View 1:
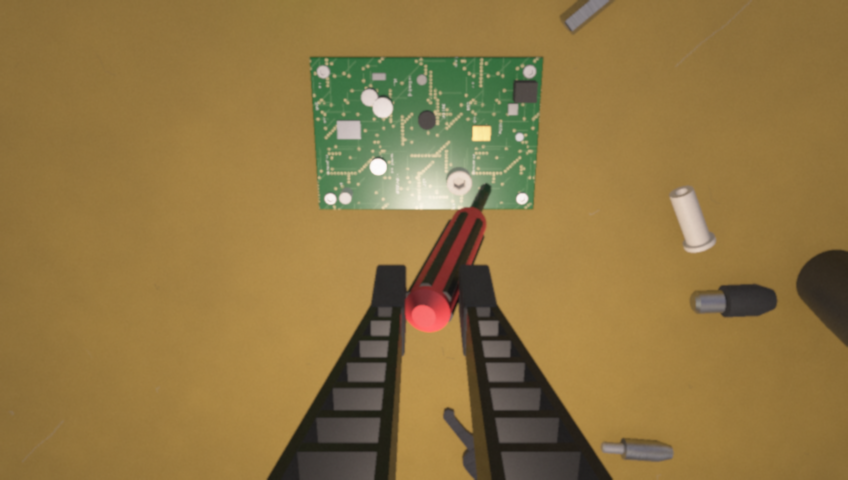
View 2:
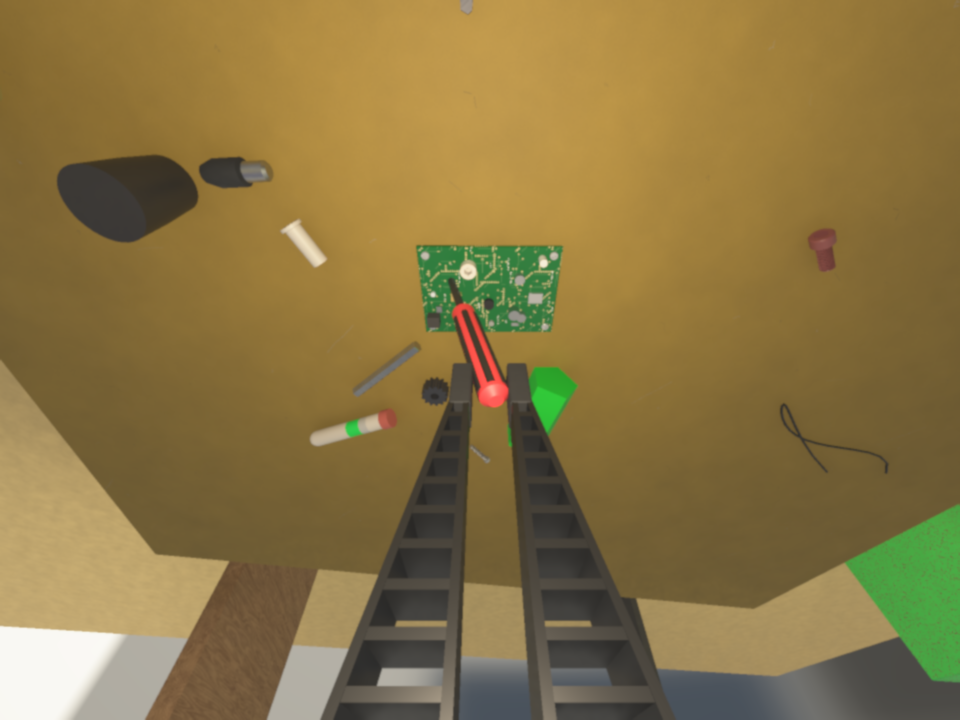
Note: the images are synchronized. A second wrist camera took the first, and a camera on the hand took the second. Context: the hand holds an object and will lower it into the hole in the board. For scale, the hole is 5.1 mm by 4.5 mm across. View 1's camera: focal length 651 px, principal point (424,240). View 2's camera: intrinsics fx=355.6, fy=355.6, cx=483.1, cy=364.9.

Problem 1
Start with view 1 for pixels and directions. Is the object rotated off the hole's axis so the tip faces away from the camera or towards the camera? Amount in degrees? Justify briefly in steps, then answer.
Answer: Tip at (486,188)
50 mm back along its center line: (464,232)
If it were straight, that would be at (500,233)
The difference has a component of 8.5 px towards the camera
At about 2.8 px/mm, that's 8.5 / 2.8 = 3.0 mm
Its tail end leans asin(3.0 / 50) = 3° that way, so its tip points away from the camera
=> away, 3 degrees

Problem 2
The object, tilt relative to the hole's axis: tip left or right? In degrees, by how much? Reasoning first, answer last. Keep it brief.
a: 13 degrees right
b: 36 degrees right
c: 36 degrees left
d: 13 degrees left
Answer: Tip at (486,188)
50 mm back along its center line: (464,232)
If it were straight, that would be at (500,233)
The difference has a component of 34.1 px left
At about 3.03 px/mm, that's 34.1 / 3.03 = 11.3 mm
Its tail end leans asin(11.3 / 50) = 13° that way, so its tip points right
=> a

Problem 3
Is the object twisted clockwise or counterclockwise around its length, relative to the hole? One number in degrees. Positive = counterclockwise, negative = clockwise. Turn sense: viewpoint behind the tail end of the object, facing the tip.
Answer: 0

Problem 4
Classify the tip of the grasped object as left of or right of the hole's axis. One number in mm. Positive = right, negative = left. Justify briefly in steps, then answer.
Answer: Tip at (486,188), hole at (459,183)
Gap along the axis ≈ 9.9 mm
Pushed straight in, it lands at (484,180)
Its miss has a component of 24.7 px right
Scale that way ≈ 2.41 px/mm
Offset = 24.7 / 2.41 = 10.2 mm
=> +10.2
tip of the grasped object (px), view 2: (451,280)
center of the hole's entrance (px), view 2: (468,272)
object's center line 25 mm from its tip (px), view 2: (458,299)
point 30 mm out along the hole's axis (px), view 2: (466,294)
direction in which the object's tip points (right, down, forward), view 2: [-0.23, -0.61, 0.76]
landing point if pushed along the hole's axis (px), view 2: (452,273)

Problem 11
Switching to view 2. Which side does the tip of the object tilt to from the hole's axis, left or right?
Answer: left

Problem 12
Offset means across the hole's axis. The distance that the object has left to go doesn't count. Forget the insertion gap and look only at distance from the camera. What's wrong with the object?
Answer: Too far from the camera.

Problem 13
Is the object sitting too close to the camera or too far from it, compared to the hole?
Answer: Too far
